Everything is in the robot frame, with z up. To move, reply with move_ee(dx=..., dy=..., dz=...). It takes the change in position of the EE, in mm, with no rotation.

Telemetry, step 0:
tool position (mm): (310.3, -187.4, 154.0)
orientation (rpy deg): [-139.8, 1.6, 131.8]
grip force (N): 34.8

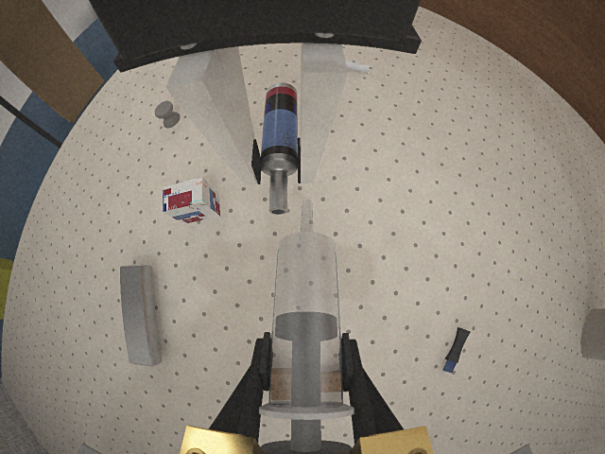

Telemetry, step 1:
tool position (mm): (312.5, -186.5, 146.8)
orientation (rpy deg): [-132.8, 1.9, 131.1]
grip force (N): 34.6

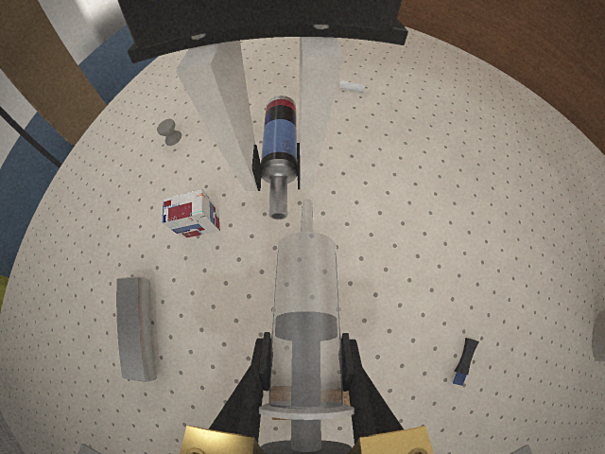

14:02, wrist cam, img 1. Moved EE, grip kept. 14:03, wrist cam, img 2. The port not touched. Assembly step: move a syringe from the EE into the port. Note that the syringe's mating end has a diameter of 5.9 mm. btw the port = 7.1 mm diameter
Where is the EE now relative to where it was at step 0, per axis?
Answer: (2.2, 0.9, -7.2)

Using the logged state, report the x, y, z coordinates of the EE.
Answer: (312.5, -186.5, 146.8)

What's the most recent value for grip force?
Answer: 34.6 N
